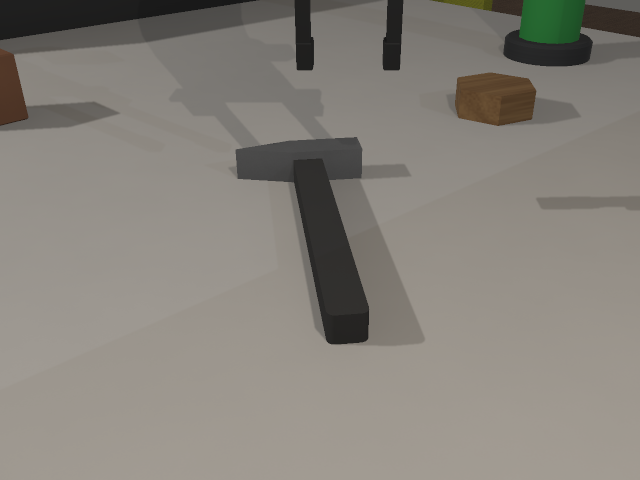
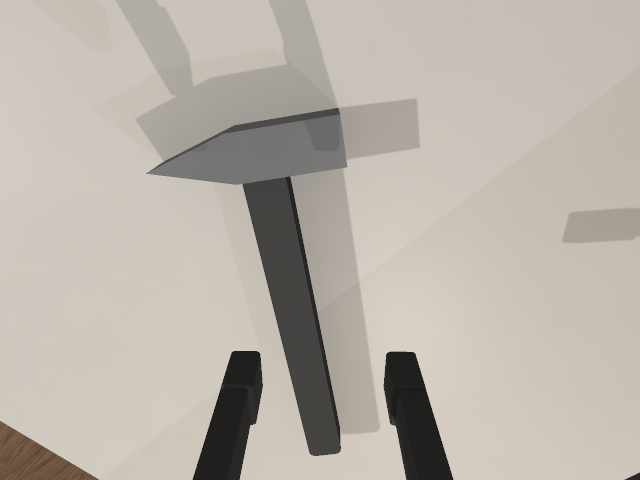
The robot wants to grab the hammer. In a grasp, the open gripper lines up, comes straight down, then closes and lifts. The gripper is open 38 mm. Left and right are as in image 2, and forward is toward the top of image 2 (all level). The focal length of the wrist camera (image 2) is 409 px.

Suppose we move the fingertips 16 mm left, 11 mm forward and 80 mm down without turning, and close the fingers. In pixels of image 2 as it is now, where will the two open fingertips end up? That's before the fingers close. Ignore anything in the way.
(250, 234) and (329, 234)

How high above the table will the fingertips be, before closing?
7 mm

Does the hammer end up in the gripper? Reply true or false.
true
